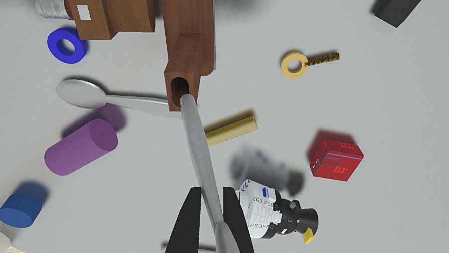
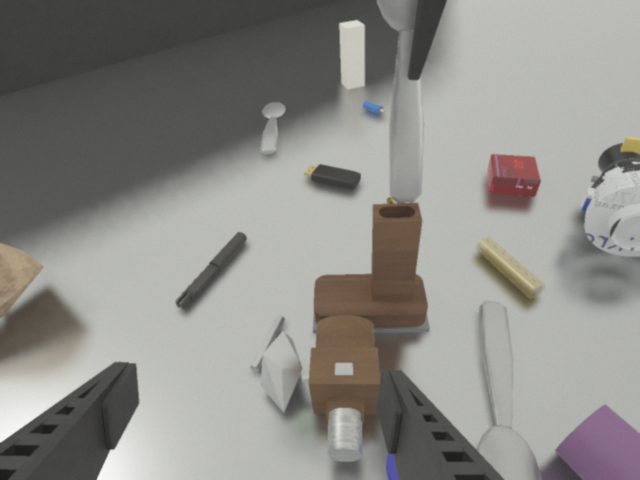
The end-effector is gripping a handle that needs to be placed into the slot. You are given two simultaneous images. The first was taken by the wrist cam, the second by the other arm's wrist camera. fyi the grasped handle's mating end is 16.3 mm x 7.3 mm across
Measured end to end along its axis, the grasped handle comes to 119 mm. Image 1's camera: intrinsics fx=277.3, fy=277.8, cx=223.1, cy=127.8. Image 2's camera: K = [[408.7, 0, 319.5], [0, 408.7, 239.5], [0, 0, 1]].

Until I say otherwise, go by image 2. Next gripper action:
Swing the handle's tail end 4° to the right and 13° toward the viewer, pivoting on its leading end. Shift the handle 3.8 mm to the left and 4.2 mm toward the viewer. Then guide it straight in.
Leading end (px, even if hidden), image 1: [187, 104]
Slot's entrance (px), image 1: [180, 92]
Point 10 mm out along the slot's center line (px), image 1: [178, 102]
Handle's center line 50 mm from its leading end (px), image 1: [203, 167]
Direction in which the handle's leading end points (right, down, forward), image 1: [-0.23, -0.56, 0.80]
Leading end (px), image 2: [405, 200]
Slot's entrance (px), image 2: [396, 212]
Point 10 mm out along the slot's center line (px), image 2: [398, 196]
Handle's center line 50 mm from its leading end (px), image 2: [407, 99]
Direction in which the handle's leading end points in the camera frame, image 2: [0.09, 0.87, 0.48]
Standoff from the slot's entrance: 4.2 mm
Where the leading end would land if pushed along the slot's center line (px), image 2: [404, 207]
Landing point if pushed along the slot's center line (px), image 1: [187, 100]
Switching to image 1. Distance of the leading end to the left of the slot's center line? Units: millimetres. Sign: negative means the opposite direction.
-4.7
